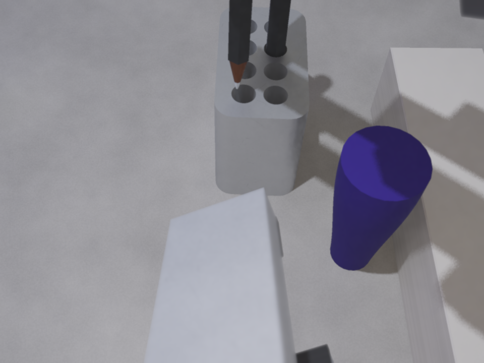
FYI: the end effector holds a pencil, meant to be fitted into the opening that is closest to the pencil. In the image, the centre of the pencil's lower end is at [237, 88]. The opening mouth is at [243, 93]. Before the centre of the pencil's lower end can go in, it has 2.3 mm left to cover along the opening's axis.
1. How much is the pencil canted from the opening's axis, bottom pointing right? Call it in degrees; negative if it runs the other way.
0
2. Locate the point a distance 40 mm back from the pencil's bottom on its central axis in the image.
[240, 18]
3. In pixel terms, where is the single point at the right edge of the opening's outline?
[255, 94]
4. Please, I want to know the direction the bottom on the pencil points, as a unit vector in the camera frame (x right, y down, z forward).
[-0.04, 0.55, 0.84]
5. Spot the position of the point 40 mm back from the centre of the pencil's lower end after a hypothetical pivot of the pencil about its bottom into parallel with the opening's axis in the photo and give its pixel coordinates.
[239, 18]
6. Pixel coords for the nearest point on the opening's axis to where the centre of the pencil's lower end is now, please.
[243, 90]
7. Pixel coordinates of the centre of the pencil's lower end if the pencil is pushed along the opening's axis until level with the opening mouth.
[236, 91]
